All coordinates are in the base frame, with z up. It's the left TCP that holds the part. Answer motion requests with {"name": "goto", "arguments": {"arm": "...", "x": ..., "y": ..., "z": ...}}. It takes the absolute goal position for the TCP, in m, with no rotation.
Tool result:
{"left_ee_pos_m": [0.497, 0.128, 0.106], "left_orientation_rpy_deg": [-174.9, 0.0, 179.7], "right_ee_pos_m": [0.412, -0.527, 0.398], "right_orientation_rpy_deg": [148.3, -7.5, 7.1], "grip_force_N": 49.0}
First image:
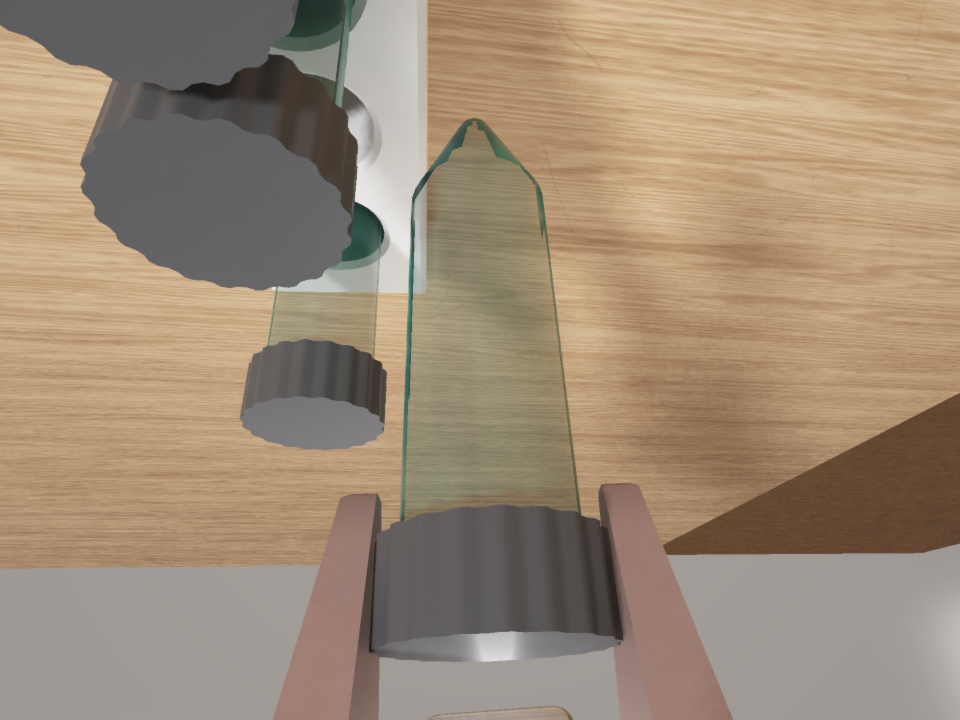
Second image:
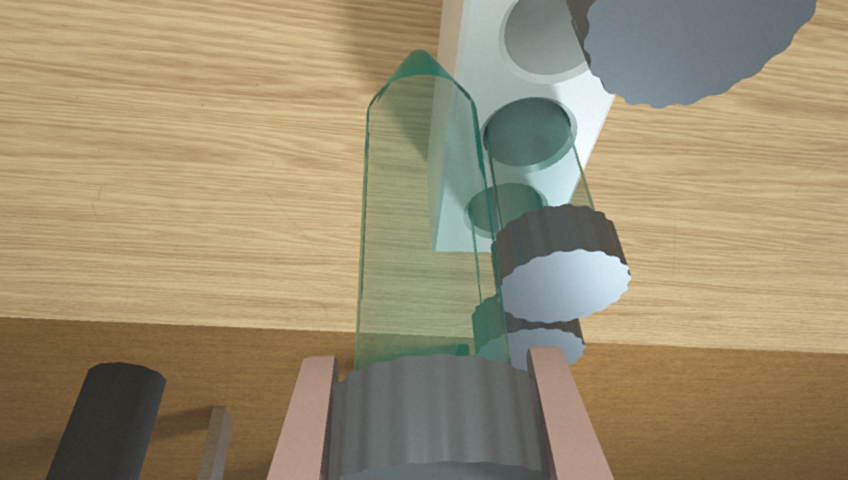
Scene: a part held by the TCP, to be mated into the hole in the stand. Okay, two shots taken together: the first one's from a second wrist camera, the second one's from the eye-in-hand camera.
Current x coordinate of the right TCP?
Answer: 0.412 m

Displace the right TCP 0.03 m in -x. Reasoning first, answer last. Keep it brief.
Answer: Now at [0.412, -0.527, 0.398]
Move by [-0.030, 0.000, 0.000]
x: 0.412 - 0.030 = 0.382
y: -0.527 + 0.000 = -0.527
z: 0.398 + 0.000 = 0.398
Answer: {"name": "goto", "arguments": {"arm": "right", "x": 0.382, "y": -0.527, "z": 0.398}}

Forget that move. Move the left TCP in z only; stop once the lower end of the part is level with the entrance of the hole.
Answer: {"name": "goto", "arguments": {"arm": "left", "x": 0.497, "y": 0.128, "z": 0.101}}
